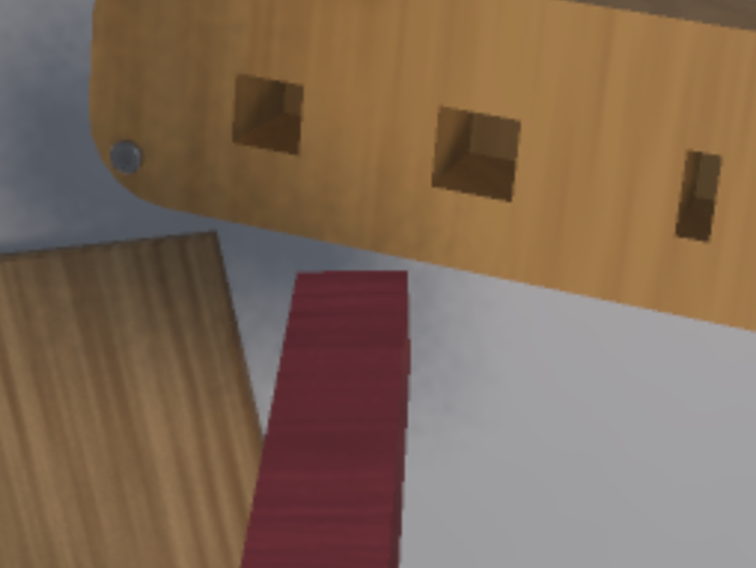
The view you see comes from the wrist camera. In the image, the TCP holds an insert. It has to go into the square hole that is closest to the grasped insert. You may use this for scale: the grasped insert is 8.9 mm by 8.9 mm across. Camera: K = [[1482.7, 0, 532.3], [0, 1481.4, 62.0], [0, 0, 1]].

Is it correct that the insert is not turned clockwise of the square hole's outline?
Yes
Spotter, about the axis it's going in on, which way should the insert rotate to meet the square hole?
Clockwise
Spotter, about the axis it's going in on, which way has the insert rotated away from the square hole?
Counterclockwise
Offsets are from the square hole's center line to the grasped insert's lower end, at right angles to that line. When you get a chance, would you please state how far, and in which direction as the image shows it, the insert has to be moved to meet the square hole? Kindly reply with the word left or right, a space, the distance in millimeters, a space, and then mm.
left 3 mm
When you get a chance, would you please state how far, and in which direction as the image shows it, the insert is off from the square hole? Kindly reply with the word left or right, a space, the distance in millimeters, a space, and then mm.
right 3 mm
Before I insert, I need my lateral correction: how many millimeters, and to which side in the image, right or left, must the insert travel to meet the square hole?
3 mm, left
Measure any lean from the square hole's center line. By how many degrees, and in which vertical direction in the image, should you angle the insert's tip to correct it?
11.5° down
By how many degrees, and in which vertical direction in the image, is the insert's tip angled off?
11.5° up
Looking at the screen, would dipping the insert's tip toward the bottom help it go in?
Yes
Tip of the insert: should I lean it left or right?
Right.
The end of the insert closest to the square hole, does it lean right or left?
It leans left.
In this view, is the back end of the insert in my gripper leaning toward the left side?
No
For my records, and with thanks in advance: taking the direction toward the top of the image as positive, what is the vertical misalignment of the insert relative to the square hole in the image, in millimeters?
-2 mm
